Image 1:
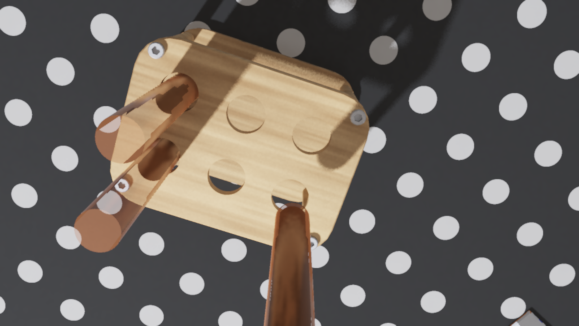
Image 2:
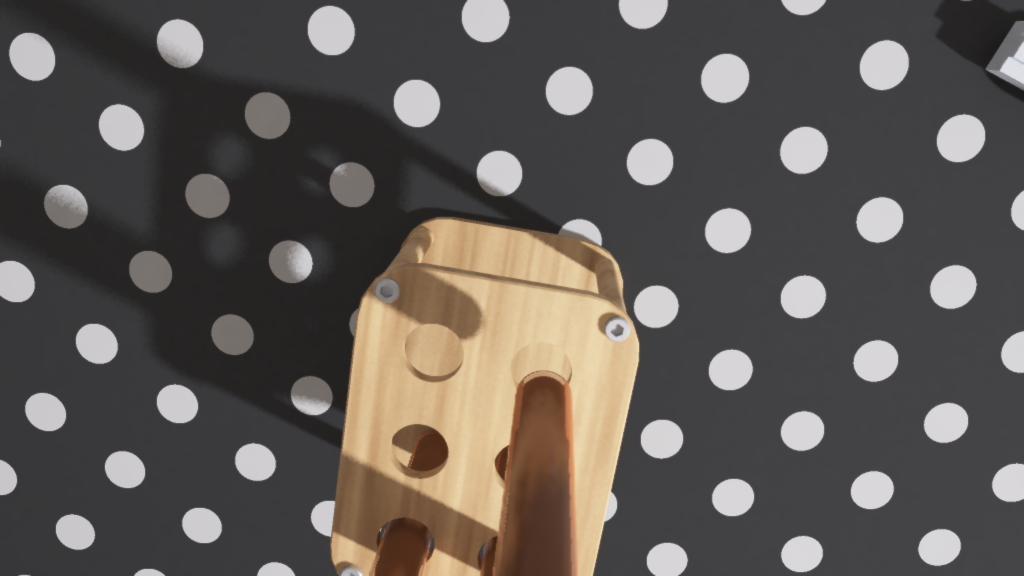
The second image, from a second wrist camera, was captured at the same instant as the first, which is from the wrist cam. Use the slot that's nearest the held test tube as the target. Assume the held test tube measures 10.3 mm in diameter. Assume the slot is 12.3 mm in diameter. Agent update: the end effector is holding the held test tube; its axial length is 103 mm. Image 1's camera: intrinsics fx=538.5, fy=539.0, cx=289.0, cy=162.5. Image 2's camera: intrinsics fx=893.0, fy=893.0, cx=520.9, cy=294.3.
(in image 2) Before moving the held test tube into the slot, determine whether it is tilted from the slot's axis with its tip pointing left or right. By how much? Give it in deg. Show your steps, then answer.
Tip at (543, 394)
50 mm back along its center line: (537, 546)
If it were straight, that would be at (537, 546)
The difference has a component of 0.0 px right
At about 7.88 px/mm, that's 0.0 / 7.88 = 0.0 mm
Its tail end leans asin(0.0 / 50) = 0° that way
=> 0°
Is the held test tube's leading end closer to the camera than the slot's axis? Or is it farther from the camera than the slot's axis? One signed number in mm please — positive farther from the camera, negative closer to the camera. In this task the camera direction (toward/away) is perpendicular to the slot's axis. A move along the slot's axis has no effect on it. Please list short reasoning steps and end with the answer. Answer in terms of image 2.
Image 2: tip at (543, 394), slot at (540, 371)
Image 1: tip at (292, 217), slot at (290, 197)
Let g be the gap along the axis, d the offset away from image 2's camera, and s the offset to the right in image 2
s ≈ 0.8 mm
In image 2 it looks 4.1 mm out along the axis: 0.36 g + 0.93 d - 0.01 s = 4.1
In image 1 it looks 6.0 mm out along the axis: 0.35 g - 0.15 d + 0.92 s = 6.0
Solving: g = 14.5 mm, d = -1.2 mm
=> -1.2
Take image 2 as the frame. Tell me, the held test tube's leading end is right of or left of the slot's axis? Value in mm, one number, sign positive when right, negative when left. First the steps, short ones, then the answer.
Tip at (543, 394), slot at (540, 371)
Gap along the axis ≈ 14.5 mm
Pushed straight in, it lands at (545, 366)
Its miss has a component of 3.9 px right
Scale that way ≈ 5.09 px/mm
Offset = 3.9 / 5.09 = 0.8 mm
=> 0.8
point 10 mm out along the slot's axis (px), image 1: (289, 208)
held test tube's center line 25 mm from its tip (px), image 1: (291, 255)
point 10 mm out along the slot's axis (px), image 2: (539, 390)
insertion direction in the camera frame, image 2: [0.04, -0.28, 0.96]
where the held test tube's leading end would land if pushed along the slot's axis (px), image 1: (292, 200)
